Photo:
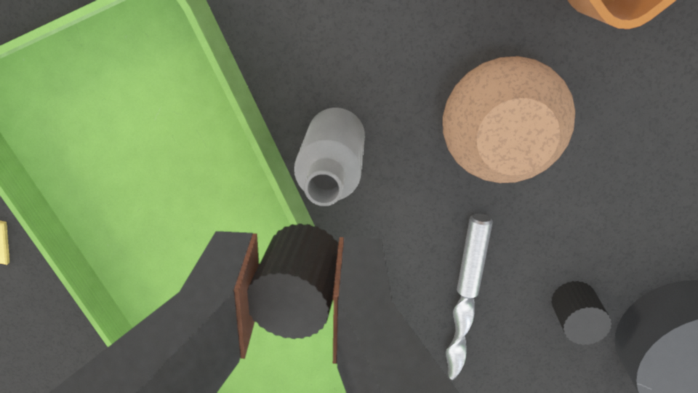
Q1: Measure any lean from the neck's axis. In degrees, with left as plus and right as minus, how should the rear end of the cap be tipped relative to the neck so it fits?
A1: -4°
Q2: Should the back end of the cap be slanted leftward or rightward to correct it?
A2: It should be slanted rightward.
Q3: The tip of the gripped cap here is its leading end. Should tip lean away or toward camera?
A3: away
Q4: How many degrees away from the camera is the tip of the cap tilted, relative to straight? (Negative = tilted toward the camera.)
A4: -7°
